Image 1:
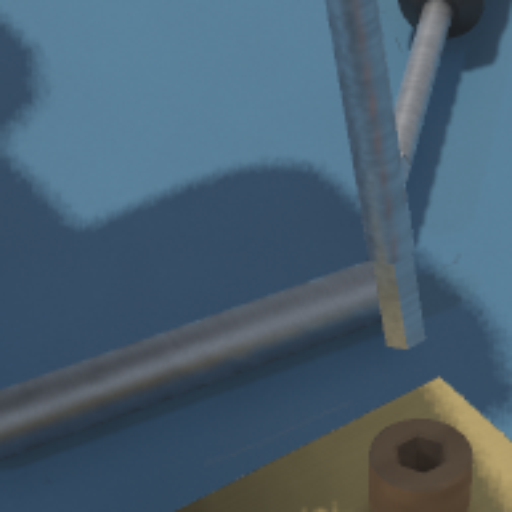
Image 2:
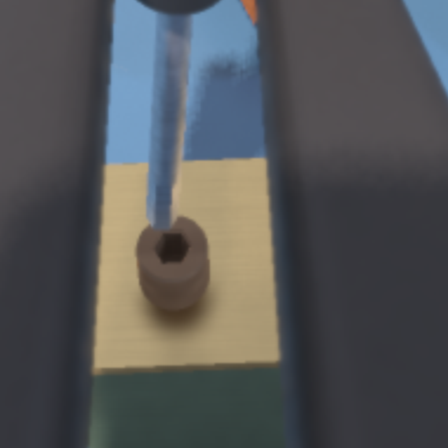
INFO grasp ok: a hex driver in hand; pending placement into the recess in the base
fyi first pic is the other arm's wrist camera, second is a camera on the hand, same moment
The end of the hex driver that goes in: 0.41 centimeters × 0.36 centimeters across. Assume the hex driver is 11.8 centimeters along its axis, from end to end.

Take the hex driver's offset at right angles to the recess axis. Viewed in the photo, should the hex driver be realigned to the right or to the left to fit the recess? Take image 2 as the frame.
Right
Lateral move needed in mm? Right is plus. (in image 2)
1 mm
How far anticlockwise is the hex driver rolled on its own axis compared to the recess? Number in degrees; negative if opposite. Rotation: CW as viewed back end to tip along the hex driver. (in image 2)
0
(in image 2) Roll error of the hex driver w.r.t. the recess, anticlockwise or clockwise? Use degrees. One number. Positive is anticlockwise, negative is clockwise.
0
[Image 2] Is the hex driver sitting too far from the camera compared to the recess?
No
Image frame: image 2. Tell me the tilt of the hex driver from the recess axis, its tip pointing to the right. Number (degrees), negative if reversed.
-5
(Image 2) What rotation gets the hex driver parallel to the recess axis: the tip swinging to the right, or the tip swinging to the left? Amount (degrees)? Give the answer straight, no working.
right, 5 deg
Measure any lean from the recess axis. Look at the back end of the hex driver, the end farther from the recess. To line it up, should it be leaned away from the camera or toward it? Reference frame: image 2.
Away
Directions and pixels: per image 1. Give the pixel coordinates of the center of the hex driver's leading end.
(404, 337)
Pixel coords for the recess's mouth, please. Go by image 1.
(421, 451)
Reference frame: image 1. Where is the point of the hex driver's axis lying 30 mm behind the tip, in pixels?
(359, 50)
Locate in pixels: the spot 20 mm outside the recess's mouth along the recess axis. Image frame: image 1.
(427, 286)
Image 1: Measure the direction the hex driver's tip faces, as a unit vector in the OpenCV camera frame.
[0.13, 0.69, 0.71]
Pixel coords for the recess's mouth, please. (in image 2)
(171, 246)
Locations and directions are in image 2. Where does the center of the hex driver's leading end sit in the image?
(161, 217)
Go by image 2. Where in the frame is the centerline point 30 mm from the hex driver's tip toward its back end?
(171, 71)
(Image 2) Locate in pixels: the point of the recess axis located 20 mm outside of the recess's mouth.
(162, 144)
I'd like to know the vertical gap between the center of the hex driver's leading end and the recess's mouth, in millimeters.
11 mm
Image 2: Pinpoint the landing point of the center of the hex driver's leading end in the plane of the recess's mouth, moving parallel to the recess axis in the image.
(166, 273)
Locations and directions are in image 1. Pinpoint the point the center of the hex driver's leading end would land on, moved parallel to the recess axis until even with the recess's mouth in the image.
(402, 426)
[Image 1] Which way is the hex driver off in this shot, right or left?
It's off to the left.
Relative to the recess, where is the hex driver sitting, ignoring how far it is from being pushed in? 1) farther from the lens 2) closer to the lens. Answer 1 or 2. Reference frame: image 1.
1
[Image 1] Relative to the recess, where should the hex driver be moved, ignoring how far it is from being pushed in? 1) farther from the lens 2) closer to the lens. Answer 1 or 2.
2
